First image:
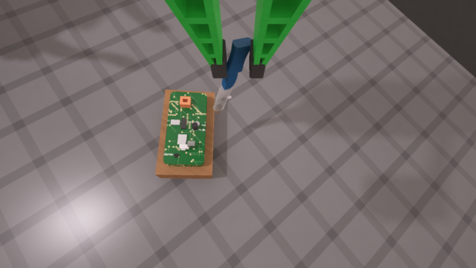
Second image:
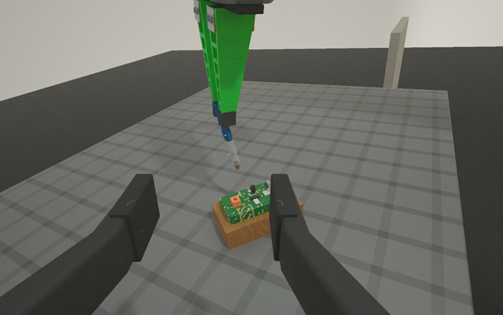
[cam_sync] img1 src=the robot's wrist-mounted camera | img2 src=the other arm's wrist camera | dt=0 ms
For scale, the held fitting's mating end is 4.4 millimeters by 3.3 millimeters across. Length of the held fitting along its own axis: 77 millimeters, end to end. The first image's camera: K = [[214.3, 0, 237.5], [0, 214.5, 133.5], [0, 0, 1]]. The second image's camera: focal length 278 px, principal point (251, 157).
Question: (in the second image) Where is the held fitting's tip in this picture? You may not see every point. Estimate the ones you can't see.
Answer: (238, 168)
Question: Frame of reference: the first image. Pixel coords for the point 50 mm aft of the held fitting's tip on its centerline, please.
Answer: (231, 73)
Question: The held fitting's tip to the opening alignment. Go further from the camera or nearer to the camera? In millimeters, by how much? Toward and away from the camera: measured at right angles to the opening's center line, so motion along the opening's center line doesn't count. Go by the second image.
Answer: Nearer, 33.7 mm
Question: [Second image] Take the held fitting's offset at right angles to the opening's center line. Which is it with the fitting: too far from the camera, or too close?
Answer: Too far from the camera, 33.7 mm.
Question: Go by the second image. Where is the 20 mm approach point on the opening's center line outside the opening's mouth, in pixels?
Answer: (232, 183)
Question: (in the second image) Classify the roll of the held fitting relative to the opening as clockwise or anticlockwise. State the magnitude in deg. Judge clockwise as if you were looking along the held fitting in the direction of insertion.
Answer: Unclear from this view: probably between 16° clockwise and 39° anticlockwise. A closer look or another angle would help.
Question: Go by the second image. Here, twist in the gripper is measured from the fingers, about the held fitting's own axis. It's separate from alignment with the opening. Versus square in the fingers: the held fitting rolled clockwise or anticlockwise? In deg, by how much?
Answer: Can't tell exactly from this view: probably between 17° clockwise and 38° anticlockwise. I'd look again from closer, or from another side.
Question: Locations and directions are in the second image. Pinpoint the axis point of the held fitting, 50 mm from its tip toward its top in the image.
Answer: (225, 127)
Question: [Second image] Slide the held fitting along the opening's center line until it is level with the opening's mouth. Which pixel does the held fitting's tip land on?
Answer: (239, 180)
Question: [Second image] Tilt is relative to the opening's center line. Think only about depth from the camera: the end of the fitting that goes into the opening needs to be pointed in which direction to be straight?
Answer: Away from the camera
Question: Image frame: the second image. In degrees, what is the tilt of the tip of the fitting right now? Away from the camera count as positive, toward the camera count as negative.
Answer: -7°
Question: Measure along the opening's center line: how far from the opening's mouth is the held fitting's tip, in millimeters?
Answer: 15.8 mm
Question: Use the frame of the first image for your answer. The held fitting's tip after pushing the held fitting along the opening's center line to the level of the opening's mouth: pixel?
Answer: (216, 118)
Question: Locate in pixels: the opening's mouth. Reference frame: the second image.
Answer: (235, 199)
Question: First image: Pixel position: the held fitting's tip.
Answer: (217, 111)
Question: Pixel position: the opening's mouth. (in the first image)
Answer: (185, 100)
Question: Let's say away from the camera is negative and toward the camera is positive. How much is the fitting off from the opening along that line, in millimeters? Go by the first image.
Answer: +20.1 mm
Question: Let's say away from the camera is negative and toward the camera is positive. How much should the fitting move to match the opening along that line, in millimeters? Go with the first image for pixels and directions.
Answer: -20.1 mm
